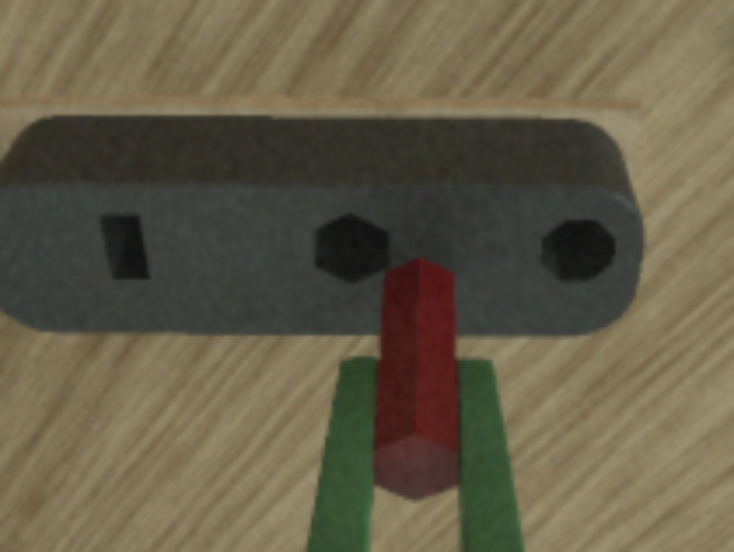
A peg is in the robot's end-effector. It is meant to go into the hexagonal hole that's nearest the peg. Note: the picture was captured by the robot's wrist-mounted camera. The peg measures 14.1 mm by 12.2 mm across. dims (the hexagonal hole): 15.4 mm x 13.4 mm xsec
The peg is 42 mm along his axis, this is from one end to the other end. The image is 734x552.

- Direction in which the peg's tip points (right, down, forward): [0.02, -0.60, 0.80]
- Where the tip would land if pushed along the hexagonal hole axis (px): (419, 272)
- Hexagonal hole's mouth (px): (351, 249)
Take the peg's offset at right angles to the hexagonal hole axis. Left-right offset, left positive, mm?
-12.3 mm
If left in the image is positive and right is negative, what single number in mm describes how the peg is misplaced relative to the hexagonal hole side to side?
-12.3 mm
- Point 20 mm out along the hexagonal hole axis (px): (344, 319)
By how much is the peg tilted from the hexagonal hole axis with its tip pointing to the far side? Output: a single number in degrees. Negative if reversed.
-1
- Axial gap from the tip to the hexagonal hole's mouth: 4.8 mm
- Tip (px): (419, 289)
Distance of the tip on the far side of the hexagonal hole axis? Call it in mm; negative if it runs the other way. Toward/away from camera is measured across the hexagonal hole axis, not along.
4.4
